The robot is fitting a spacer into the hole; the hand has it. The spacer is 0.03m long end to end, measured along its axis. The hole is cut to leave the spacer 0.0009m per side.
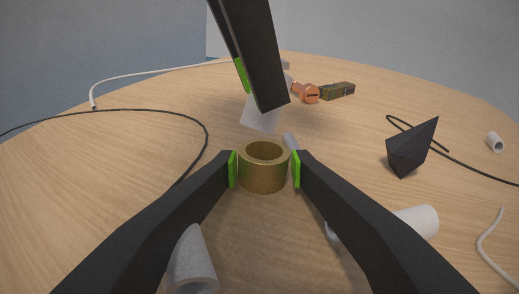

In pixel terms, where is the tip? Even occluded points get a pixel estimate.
[256, 128]
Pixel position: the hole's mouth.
[264, 150]
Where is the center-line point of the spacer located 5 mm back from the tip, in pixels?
[259, 118]
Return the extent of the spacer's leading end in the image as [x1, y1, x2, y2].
[239, 122, 273, 134]
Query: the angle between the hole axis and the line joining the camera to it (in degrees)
60°
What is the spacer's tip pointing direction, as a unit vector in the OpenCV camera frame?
[-0.33, 0.93, 0.15]
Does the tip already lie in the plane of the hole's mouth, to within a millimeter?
no
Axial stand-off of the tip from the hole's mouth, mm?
12.4 mm
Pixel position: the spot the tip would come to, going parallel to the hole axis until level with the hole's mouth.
[255, 149]
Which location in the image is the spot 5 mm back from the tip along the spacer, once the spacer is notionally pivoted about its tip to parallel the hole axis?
[257, 119]
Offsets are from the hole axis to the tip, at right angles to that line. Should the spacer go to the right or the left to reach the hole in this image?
The right
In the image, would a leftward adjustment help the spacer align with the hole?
No
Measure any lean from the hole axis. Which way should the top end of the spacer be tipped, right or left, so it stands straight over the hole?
It should be tipped left.
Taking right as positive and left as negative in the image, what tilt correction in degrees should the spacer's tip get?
15°
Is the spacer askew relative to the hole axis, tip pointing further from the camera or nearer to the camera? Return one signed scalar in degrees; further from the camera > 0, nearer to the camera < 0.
-20
